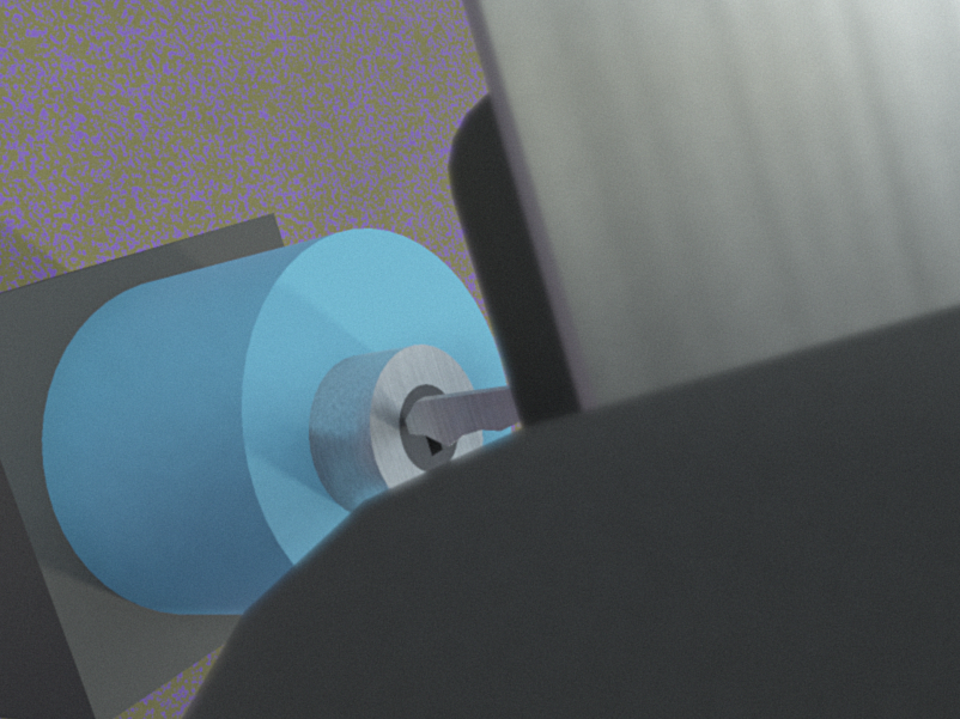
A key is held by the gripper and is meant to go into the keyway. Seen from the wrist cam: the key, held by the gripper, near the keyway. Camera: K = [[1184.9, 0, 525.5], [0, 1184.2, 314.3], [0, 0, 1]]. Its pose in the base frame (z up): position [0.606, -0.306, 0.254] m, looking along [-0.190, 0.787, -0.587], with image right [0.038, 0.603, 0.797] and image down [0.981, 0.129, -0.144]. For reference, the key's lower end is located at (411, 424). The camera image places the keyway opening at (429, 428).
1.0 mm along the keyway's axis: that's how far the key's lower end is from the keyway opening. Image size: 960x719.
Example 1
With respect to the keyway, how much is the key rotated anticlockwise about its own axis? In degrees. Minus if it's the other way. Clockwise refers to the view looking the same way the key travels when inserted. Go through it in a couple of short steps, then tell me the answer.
Across its tip, its midline runs from (409, 417) to (414, 431)
Matched to the keyway, that would run from (409, 417) to (414, 431)
So it's rolled about 0°
So: 0
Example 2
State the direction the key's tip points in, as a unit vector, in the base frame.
[0.00, 0.00, -1.00]
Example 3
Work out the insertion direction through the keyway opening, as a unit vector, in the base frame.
[0.00, 0.00, -1.00]
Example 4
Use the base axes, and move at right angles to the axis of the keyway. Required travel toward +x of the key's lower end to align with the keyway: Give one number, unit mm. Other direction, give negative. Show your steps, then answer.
Move toward the bottom of the picture ≈ 0.8 mm, along [0.99, 0.13, 0.00]
Move away from the viewer ≈ 4.9 mm, along [-0.13, 0.99, 0.00]
x: 0.8 × 0.99 + 4.9 × -0.13 = 0.2 mm
So: 0.2
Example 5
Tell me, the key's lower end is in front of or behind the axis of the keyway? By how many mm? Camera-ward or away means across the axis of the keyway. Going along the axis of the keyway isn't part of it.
4.9 mm in front
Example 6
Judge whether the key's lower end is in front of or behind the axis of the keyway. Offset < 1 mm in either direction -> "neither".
in front
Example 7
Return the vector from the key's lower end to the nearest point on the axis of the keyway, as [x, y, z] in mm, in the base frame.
[0.1, 5.0, 0.0]
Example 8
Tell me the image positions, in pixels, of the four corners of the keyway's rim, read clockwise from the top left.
(416, 406), (427, 399), (442, 449), (431, 456)
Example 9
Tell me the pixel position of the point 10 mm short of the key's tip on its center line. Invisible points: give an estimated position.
(464, 418)
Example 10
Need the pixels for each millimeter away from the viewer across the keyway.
4.4
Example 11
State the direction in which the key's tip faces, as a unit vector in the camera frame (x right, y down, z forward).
[-0.80, 0.14, 0.59]
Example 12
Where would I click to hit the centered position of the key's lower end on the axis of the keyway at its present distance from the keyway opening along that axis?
(434, 427)
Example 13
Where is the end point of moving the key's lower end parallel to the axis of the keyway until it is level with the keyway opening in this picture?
(406, 425)
